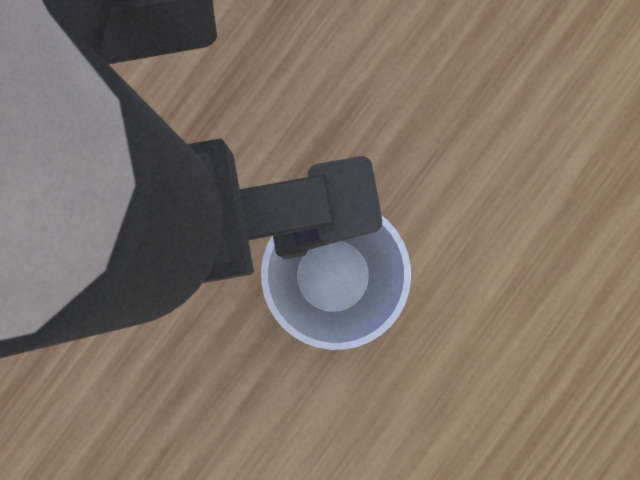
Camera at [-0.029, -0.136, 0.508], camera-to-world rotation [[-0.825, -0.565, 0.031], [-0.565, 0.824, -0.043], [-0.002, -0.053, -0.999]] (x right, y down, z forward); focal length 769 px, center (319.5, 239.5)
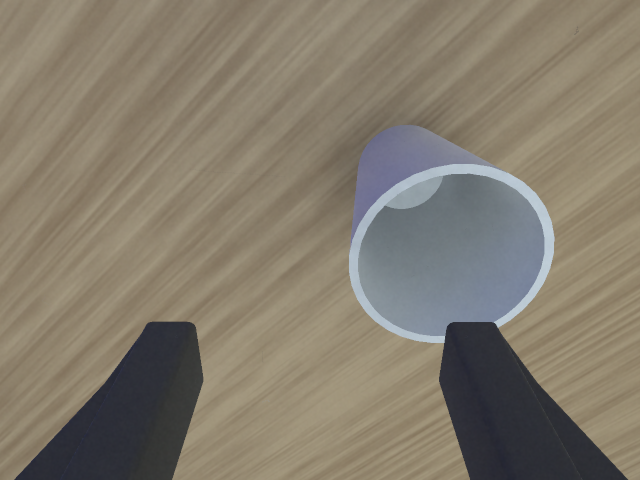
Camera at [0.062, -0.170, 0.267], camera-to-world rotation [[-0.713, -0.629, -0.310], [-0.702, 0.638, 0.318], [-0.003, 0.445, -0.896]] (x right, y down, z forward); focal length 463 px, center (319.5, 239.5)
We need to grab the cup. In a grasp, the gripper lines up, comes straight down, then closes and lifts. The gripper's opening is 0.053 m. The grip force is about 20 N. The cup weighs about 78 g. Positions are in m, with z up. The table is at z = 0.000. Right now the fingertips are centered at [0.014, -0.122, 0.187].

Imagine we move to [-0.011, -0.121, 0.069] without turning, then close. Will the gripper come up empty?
No

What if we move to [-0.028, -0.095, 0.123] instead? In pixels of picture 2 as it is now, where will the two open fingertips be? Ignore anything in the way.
[282, 342] and [418, 342]

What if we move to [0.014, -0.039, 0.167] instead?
[51, 459] and [219, 460]

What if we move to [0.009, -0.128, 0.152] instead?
[257, 269] and [443, 269]

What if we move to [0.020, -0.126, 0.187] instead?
[192, 326] and [442, 326]

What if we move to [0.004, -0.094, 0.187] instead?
[163, 440] and [379, 441]

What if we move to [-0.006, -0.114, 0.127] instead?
[270, 284] and [419, 284]

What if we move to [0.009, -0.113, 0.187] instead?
[194, 385] and [425, 385]
